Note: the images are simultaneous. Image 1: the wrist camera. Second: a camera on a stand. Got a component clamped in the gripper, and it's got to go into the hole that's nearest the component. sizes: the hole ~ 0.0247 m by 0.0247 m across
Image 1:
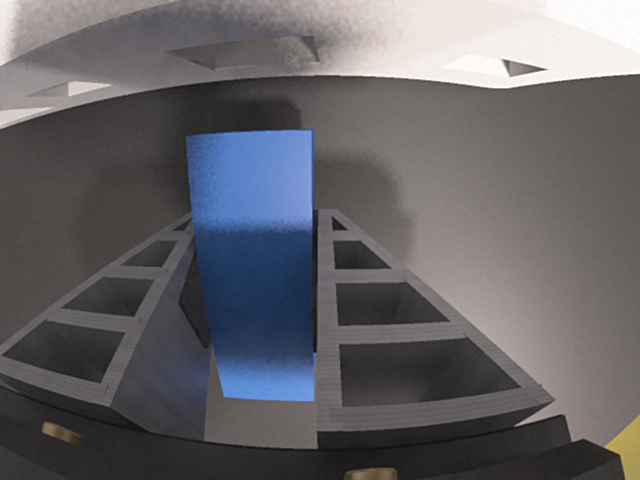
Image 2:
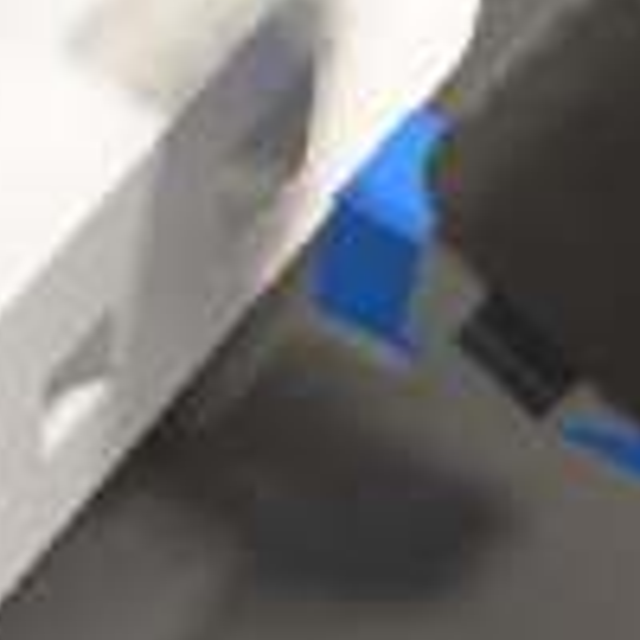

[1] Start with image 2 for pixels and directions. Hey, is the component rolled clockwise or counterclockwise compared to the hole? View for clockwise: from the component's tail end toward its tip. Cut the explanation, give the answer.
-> clockwise

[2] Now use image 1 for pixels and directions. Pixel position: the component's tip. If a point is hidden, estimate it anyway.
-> (257,130)

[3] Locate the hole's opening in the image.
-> (252,55)

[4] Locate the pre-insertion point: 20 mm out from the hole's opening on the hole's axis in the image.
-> (254,153)

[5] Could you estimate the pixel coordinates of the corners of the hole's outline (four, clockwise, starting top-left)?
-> (167,51), (311,36), (319,64), (215,70)

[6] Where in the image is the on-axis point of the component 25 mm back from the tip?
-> (263,249)

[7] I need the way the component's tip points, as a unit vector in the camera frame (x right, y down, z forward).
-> [0.00, -0.94, -0.33]

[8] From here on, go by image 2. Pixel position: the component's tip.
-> (360,207)

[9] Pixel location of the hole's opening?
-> (266,165)

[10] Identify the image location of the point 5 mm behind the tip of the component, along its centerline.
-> (390,222)

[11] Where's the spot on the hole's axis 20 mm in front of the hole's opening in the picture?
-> (385,225)

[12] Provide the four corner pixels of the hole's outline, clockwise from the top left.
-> (318,51), (303,172), (214,277), (225,157)

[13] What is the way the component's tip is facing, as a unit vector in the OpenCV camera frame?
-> [-0.83, -0.49, 0.28]

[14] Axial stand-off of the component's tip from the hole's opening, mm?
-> 15.4 mm

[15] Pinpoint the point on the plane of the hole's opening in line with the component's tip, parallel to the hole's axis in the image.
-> (269,161)

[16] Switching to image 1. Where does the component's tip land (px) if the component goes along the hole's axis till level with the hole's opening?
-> (257,55)
